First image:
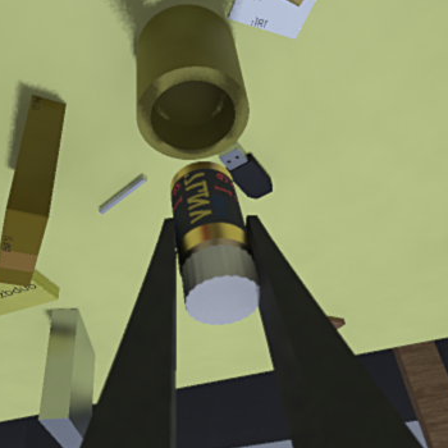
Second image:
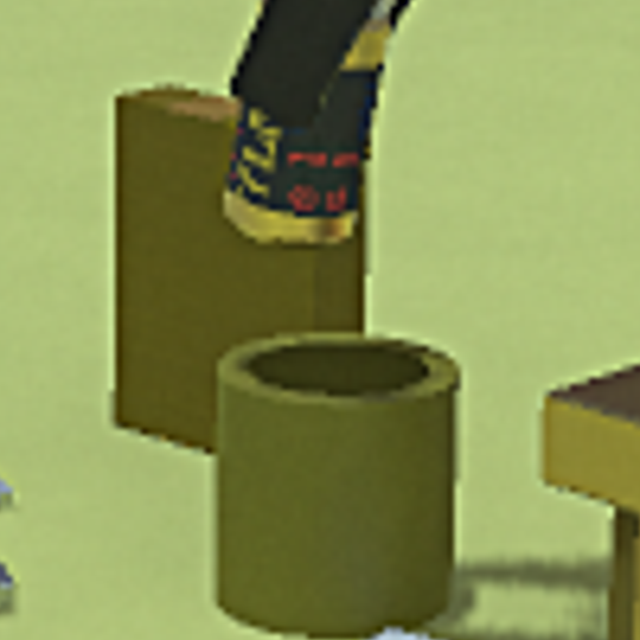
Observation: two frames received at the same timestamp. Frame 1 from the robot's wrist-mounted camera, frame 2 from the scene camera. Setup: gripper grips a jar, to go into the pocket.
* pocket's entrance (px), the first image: (193, 118)
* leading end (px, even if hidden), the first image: (201, 184)
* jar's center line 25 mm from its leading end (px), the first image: (209, 229)
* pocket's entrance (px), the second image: (339, 368)
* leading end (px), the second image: (286, 227)
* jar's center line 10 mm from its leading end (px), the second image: (295, 176)
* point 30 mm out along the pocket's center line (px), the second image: (343, 210)
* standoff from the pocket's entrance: 26.0 mm
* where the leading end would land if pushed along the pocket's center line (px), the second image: (283, 363)
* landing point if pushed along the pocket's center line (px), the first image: (195, 138)

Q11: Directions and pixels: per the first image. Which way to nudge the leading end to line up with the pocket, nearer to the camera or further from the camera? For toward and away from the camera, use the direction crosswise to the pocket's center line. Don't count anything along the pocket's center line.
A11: nearer

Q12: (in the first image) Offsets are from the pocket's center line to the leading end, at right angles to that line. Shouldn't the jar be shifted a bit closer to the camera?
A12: Yes

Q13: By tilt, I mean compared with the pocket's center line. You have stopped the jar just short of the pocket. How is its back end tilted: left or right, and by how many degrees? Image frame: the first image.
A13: Right, 2.8°

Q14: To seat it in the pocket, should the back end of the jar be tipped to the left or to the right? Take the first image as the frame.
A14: left

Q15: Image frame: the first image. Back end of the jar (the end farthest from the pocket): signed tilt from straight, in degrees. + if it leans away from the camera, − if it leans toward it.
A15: -9.5°

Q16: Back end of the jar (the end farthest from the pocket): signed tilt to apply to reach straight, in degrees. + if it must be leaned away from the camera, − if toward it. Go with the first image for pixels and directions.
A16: 9.5°
